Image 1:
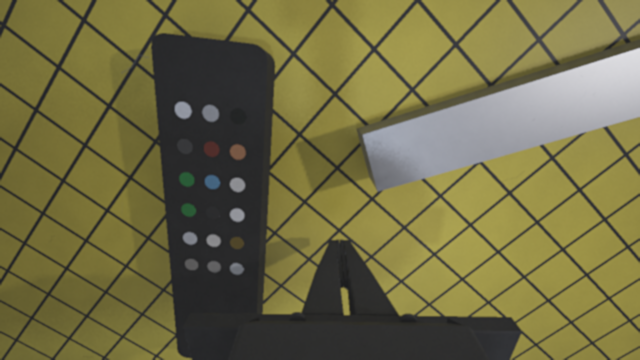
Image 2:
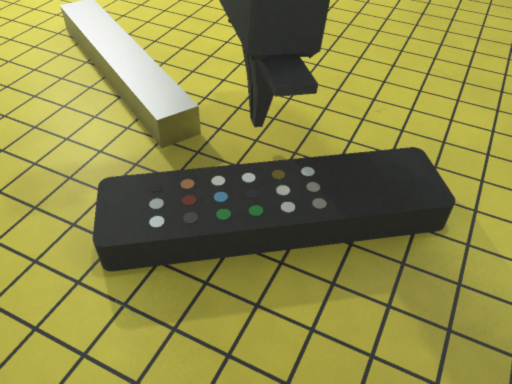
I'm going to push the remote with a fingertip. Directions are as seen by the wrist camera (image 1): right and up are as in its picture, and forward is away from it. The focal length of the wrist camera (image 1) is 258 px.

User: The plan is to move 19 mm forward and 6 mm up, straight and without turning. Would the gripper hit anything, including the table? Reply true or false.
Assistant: true

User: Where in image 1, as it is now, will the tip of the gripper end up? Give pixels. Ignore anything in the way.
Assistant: (337, 225)

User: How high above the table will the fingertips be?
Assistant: -5 mm
